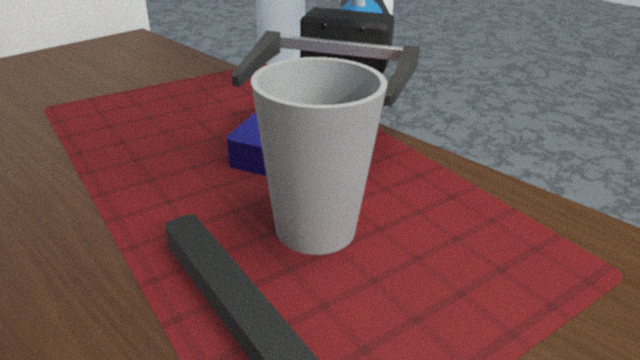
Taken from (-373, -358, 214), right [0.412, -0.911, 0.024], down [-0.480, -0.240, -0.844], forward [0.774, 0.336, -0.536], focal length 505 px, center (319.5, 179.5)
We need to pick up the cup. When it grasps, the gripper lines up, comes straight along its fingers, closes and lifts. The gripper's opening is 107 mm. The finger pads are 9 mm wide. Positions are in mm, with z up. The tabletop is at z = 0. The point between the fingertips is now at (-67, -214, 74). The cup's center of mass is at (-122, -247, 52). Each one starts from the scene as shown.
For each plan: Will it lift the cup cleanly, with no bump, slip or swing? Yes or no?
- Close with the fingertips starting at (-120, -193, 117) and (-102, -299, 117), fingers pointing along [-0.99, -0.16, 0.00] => No
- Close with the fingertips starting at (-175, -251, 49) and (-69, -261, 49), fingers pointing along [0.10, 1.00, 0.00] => Yes
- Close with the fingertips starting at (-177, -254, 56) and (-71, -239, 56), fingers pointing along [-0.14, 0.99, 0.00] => Yes
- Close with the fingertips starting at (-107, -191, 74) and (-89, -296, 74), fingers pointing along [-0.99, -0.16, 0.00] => No
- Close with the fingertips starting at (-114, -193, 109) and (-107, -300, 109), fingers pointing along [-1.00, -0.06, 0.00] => Yes
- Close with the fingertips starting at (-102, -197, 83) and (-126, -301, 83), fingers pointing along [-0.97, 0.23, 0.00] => Yes
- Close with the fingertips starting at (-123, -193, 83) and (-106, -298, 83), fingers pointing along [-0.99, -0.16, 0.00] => Yes
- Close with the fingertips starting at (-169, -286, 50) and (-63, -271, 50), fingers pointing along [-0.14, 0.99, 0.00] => No
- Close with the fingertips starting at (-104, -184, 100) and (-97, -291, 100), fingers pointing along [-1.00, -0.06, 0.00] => No
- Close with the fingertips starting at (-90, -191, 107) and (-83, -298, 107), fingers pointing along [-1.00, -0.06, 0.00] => No
